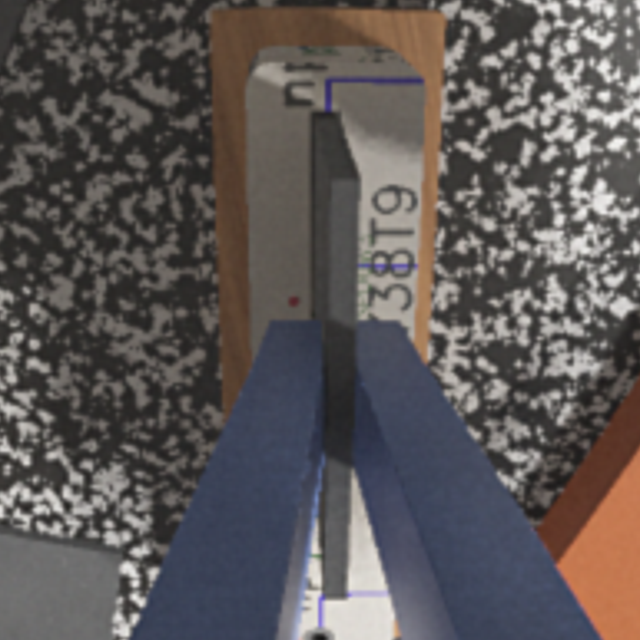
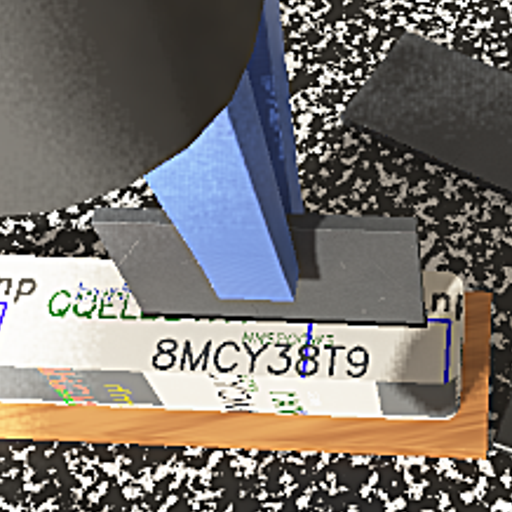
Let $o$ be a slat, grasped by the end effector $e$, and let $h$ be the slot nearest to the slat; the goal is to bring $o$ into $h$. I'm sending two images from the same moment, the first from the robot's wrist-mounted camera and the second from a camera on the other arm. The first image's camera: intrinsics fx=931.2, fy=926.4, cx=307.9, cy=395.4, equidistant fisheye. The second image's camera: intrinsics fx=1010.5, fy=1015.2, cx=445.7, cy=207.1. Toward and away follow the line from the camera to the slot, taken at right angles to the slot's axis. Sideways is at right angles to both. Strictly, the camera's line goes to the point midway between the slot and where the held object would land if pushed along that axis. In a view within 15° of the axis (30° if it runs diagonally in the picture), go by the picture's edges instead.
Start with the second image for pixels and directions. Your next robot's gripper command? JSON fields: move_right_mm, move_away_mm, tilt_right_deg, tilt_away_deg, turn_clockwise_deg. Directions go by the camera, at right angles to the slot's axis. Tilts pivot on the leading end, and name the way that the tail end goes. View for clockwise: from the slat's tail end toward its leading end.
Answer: {"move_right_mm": 0.2, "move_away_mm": 0.1, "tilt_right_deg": 0, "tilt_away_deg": 0, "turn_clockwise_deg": 0}
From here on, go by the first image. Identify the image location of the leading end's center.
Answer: (325, 304)
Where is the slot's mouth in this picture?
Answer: (323, 300)
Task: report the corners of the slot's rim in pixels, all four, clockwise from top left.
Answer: (310, 110), (341, 110), (334, 463), (308, 463)
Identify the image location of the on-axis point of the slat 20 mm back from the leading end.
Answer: (331, 353)
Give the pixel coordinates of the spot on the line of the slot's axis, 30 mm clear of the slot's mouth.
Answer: (334, 376)
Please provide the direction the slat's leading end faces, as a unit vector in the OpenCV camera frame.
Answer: [-0.04, -0.48, 0.88]
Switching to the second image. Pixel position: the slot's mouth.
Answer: (285, 313)
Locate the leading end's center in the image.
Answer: (283, 310)
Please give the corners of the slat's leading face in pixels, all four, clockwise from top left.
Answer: (146, 298), (425, 308), (423, 323), (142, 312)
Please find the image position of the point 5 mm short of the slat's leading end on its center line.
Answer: (280, 301)
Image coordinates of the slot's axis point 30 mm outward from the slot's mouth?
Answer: (264, 249)
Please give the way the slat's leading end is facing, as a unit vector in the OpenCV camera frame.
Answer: [0.02, 0.56, 0.83]
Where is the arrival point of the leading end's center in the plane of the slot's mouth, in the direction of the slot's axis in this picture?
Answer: (284, 313)
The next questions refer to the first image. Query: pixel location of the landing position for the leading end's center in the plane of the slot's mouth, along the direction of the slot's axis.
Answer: (324, 301)
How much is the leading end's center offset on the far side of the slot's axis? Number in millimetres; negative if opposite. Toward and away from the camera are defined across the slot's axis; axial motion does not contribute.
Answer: 0
